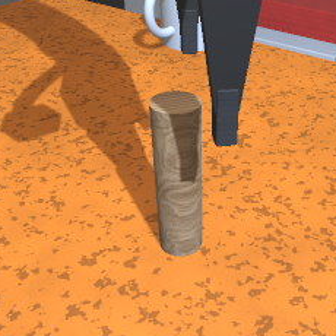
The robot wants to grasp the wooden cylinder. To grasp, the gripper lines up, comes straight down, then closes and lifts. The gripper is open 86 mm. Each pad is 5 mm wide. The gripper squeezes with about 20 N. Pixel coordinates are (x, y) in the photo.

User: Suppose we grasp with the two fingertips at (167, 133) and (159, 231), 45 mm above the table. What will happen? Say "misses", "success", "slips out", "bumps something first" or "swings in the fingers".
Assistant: success
